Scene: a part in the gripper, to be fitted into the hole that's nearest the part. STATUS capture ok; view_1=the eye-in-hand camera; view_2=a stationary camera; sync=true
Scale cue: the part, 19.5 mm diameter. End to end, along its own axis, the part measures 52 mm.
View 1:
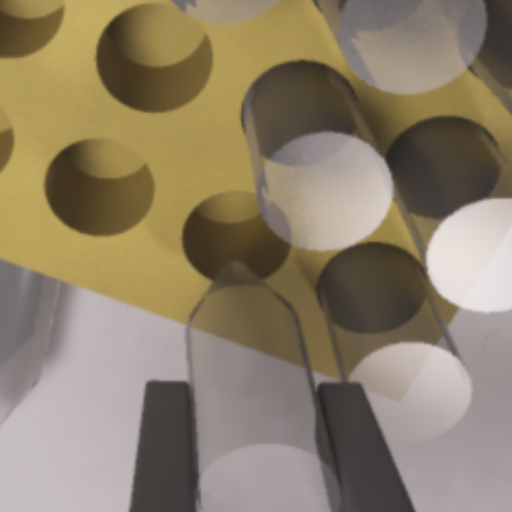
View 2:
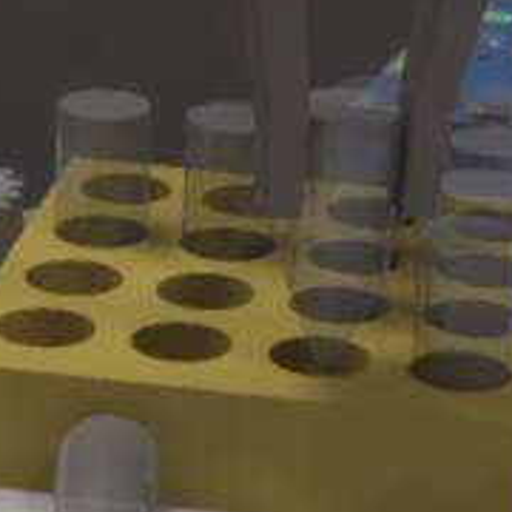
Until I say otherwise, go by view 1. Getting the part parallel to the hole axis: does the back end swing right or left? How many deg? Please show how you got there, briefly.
Tip at (234, 272)
50 mm back along its center line: (265, 489)
If it were straight, that would be at (257, 480)
The difference has a component of 7.4 px right
At about 7.46 px/mm, that's 7.4 / 7.46 = 1.0 mm
Its back end leans asin(1.0 / 50) = 1° that way, so its tip points left
So: 1 degree left
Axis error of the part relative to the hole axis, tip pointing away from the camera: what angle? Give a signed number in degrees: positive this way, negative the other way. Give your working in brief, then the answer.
If it were straight, the part would be seen about 33° from end-on
It's seen about 35° from end-on
Its back end leans 35 - 33 = 2° farther from the camera, so its tip points closer to the camera
So: -2
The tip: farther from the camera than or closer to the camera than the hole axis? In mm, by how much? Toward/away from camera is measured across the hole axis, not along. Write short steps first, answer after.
View 1: tip at (234, 272), hole at (236, 239)
View 2: tip at (326, 359), hole at (320, 356)
Let g be the gap along the axis, d the offset away from view 1's camera, and s the offset to the right in view 1
s ≈ -1.1 mm
In view 1 it looks 5.9 mm out along the axis: 0.52 g + 0.85 d + 0.01 s = 5.9
In view 2 it looks -0.5 mm out along the axis: 0.92 g - 0.36 d + 0.15 s = -0.5
Solving: g = 1.9 mm, d = 5.8 mm
So: 5.8 mm farther
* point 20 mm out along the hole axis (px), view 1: (244, 303)
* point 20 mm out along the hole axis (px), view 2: (325, 260)
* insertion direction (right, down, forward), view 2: [-0.04, 0.93, 0.37]
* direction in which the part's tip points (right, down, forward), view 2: [-0.07, 0.92, 0.39]
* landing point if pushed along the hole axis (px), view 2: (325, 368)
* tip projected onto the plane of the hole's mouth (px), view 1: (233, 266)
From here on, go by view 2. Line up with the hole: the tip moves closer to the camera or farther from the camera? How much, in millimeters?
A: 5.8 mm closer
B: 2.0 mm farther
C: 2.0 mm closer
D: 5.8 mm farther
D
